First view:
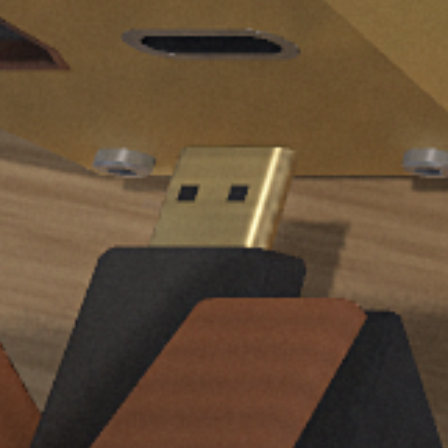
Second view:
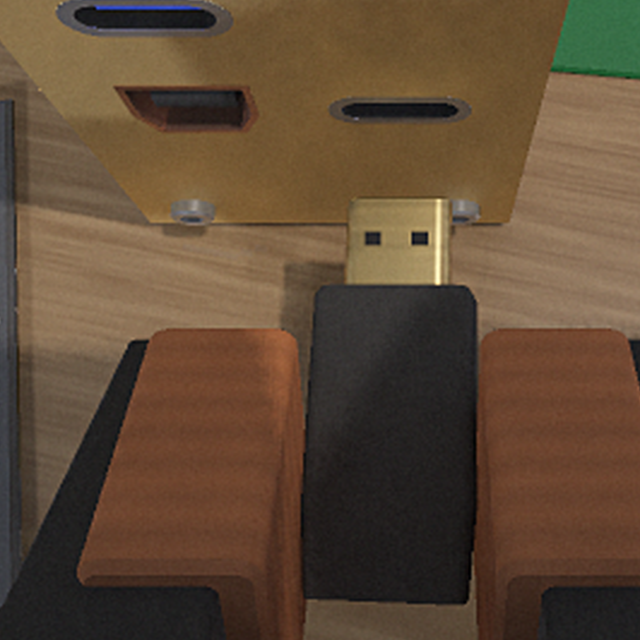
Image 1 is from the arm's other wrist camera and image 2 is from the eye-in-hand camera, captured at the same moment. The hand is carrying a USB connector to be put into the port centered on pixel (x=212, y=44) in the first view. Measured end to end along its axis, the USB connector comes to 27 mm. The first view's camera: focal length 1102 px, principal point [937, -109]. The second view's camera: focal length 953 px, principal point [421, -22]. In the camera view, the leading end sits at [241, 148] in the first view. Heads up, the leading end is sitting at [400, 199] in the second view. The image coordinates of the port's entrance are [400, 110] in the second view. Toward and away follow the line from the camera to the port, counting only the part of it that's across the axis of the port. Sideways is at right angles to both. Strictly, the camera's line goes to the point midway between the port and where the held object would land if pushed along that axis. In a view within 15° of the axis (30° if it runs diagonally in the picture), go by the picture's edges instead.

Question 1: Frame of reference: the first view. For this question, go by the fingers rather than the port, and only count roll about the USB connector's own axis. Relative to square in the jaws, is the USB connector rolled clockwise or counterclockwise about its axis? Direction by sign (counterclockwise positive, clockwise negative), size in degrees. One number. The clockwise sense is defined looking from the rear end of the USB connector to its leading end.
7
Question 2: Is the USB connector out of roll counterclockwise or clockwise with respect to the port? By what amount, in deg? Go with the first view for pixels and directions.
counterclockwise, 7 deg
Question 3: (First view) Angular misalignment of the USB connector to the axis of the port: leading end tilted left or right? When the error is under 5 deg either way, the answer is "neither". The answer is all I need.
neither
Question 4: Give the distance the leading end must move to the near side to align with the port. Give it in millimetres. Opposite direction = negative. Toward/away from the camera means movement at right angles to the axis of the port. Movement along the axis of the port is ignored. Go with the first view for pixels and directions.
6
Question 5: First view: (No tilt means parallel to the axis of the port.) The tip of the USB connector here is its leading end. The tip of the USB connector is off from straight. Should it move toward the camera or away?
away
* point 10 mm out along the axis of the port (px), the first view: [156, 196]
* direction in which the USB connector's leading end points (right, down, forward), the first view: [0.02, -0.88, 0.47]
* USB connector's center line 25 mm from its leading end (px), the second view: [387, 566]
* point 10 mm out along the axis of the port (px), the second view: [398, 240]
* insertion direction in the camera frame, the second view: [0.00, -0.86, 0.52]
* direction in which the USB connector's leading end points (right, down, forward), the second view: [0.02, -0.88, 0.47]
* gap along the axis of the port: 5 mm
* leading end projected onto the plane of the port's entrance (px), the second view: [400, 142]
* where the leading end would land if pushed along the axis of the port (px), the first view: [263, 81]
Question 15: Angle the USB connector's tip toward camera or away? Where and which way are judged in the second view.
away
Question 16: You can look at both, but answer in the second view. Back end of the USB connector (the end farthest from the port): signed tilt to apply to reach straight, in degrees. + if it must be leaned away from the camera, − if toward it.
-3°
